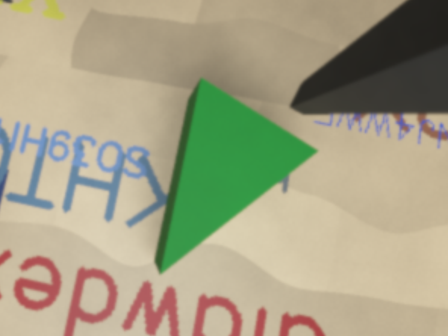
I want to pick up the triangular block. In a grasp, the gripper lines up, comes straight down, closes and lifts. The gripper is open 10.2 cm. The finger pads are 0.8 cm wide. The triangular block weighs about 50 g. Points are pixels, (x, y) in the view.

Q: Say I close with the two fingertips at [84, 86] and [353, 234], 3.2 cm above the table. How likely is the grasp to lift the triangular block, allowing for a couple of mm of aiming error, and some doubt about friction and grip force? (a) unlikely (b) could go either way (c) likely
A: c
